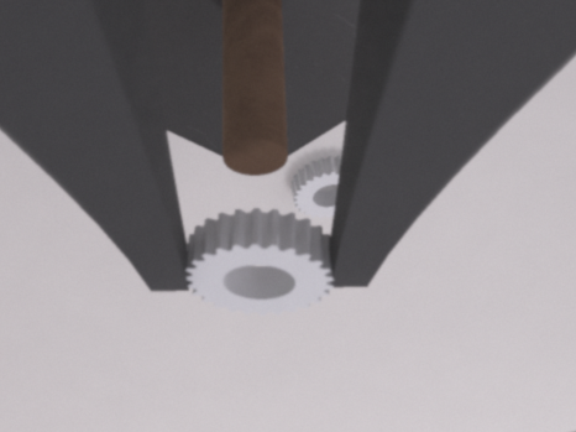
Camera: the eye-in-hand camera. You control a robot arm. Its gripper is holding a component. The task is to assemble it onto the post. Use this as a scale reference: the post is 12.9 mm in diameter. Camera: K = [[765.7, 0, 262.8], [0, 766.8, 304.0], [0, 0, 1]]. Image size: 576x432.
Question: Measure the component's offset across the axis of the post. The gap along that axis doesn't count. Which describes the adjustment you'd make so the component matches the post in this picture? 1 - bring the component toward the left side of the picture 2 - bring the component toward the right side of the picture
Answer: 1
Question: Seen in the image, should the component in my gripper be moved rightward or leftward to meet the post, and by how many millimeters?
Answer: Leftward, 0.6 mm
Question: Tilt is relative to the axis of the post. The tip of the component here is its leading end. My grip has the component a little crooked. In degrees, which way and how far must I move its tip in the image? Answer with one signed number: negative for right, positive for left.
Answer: 3°
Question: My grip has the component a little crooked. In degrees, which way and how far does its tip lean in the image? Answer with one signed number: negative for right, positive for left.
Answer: -3°
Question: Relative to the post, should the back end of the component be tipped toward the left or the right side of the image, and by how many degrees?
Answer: Toward the right side, 3 degrees
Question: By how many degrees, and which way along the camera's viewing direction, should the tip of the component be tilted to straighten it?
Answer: 4° toward the camera
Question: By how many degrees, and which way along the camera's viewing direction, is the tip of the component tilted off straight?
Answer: 4° away from the camera
